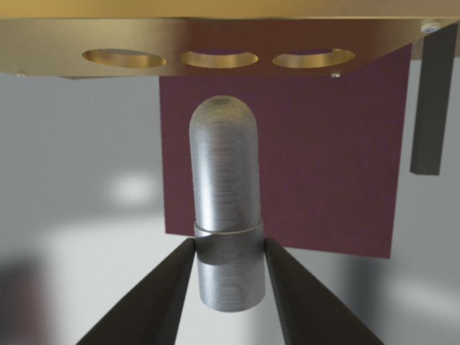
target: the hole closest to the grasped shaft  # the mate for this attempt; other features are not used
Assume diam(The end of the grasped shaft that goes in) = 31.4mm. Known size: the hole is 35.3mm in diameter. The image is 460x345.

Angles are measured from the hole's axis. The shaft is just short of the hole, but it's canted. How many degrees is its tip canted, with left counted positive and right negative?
+3°
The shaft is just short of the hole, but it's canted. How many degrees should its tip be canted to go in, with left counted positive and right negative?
-3°
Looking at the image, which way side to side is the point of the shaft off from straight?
Left
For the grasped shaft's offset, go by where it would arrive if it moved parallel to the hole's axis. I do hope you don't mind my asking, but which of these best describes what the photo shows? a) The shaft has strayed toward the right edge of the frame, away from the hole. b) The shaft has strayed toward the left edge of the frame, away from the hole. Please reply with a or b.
a
